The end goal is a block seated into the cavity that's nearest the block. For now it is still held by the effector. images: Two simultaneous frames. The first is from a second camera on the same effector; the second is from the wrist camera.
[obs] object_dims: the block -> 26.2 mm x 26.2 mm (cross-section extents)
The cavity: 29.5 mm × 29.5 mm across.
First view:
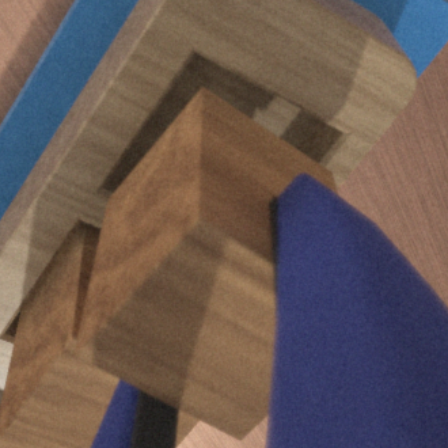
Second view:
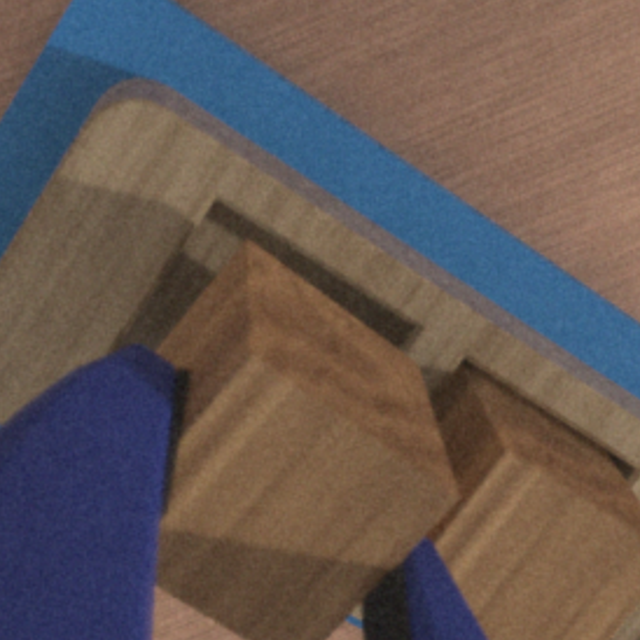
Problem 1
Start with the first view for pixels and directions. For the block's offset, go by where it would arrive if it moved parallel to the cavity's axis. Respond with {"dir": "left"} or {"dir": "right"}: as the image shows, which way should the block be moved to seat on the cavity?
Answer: {"dir": "right"}
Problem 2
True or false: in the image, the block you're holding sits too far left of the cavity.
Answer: True
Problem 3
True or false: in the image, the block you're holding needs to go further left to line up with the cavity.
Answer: False
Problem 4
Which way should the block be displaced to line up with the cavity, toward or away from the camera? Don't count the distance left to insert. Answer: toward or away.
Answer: toward
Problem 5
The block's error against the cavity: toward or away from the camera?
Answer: Away
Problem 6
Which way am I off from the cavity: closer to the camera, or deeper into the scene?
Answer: Deeper into the scene.
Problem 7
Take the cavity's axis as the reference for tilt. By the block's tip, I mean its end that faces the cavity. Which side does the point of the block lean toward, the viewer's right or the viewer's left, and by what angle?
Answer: The viewer's right, 4°
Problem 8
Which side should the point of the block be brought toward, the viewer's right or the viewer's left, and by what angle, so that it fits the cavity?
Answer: The viewer's left, 4°
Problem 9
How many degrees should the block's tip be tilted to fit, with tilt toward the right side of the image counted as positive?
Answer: -4°
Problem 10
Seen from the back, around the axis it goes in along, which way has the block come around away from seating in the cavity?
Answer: Clockwise
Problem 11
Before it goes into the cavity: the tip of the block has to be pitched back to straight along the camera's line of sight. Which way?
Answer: Toward the lens
